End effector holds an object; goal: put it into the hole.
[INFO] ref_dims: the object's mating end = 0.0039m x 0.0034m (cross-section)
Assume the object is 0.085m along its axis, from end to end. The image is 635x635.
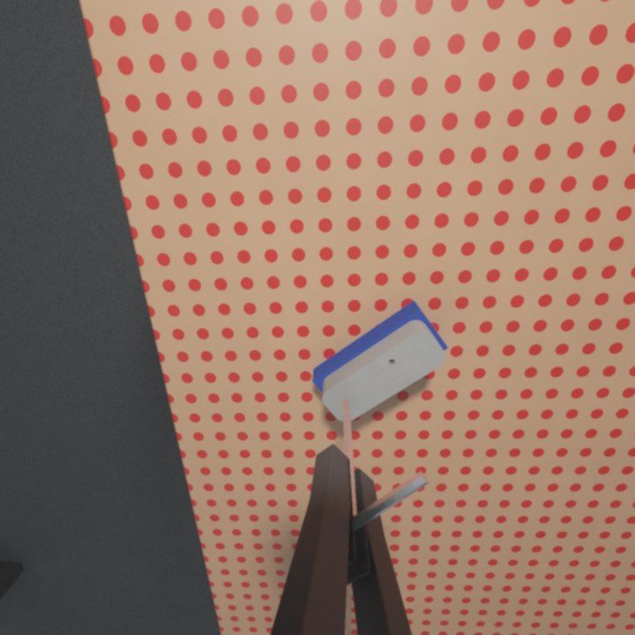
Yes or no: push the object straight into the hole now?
No. Tilt the object's back end 5° away from the camera, pivoting on its tip. Twist it 4° clockwise, as seen from its back end. Shift the object 30 mm right. Then guide it straight in.
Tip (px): [346, 402]
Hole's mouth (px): [391, 362]
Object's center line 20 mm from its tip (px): [347, 421]
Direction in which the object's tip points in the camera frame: [0.06, -0.28, 0.96]
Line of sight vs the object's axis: 28°
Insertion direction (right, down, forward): [0.04, -0.37, 0.93]
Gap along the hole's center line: 35 mm
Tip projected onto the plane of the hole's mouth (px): [344, 370]
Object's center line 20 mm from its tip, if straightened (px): [347, 425]
